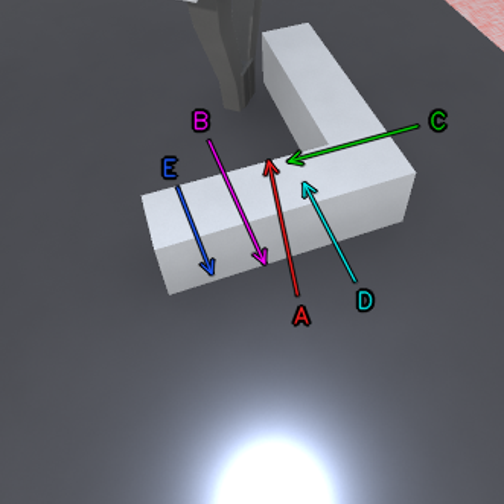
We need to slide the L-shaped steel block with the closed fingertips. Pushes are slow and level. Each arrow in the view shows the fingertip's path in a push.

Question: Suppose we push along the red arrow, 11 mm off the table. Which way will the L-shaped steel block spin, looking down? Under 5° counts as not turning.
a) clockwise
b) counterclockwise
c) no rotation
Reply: a
